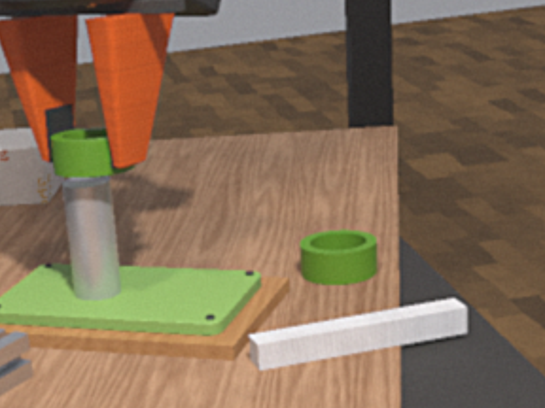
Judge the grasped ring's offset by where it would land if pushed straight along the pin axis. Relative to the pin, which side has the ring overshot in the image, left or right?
Right
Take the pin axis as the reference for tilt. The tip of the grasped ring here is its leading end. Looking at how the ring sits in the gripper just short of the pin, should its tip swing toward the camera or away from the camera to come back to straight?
Its tip should swing 4° away from the camera.
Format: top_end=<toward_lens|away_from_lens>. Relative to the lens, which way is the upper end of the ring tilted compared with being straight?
top_end=away_from_lens
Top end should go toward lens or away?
toward
